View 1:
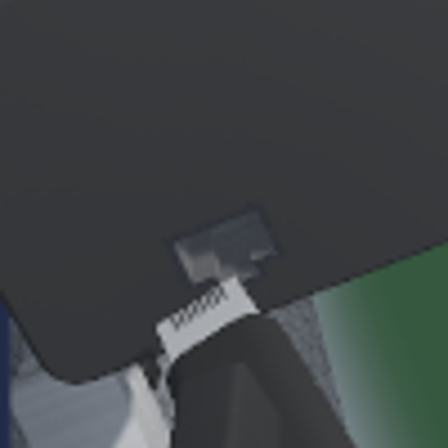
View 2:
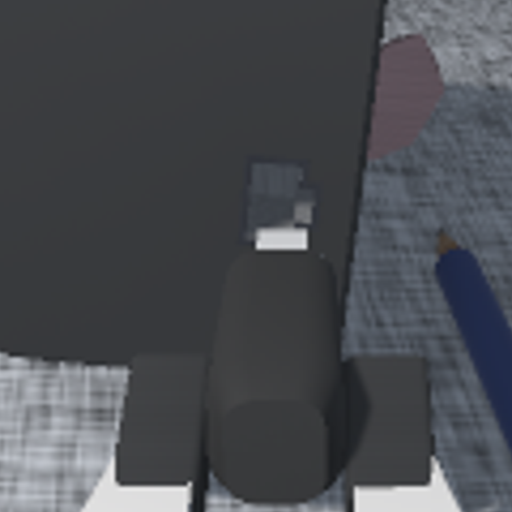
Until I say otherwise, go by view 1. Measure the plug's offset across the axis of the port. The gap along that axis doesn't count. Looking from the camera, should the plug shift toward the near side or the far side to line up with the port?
Near side

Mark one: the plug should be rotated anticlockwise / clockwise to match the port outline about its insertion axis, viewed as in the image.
clockwise

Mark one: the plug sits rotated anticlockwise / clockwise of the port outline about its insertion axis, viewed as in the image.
anticlockwise

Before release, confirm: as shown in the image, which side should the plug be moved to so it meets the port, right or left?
Right

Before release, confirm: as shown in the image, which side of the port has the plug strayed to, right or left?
Left

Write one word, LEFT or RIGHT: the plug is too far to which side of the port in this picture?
LEFT

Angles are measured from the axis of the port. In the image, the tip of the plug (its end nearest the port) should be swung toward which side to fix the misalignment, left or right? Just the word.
right
